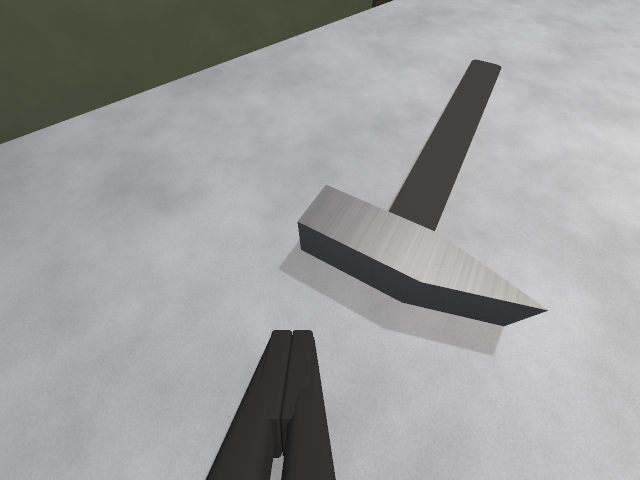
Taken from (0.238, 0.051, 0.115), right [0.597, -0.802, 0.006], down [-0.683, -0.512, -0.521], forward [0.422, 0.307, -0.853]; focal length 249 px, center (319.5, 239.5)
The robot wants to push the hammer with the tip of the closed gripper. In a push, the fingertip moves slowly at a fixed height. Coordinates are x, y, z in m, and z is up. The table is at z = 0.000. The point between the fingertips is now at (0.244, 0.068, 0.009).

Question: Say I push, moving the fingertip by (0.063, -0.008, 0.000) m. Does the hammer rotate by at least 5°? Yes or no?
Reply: No

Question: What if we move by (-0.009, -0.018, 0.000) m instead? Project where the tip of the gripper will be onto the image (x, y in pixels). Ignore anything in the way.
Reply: (315, 402)
